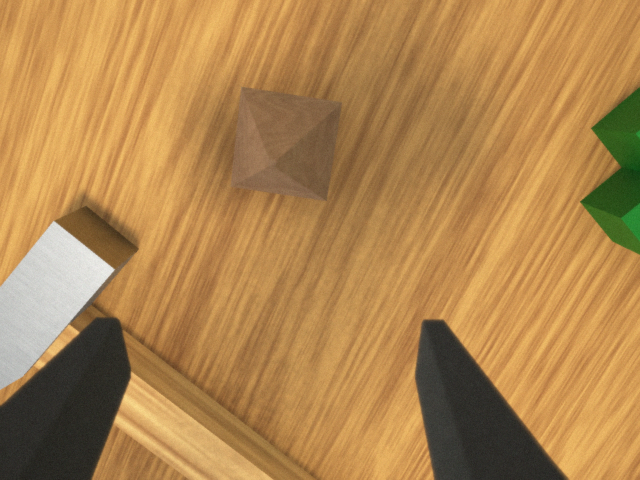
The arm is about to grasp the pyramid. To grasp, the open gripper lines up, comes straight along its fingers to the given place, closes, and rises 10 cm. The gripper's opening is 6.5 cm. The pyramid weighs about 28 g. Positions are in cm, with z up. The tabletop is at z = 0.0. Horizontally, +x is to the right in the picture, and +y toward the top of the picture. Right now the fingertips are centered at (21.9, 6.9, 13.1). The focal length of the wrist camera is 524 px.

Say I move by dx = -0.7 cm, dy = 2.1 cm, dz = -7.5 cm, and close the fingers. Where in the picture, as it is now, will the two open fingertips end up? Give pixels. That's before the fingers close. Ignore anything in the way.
(174, 191) and (361, 193)

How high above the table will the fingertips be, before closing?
5.6 cm

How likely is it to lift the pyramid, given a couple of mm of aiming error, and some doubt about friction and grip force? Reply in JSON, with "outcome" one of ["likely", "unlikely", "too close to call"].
{"outcome": "too close to call"}
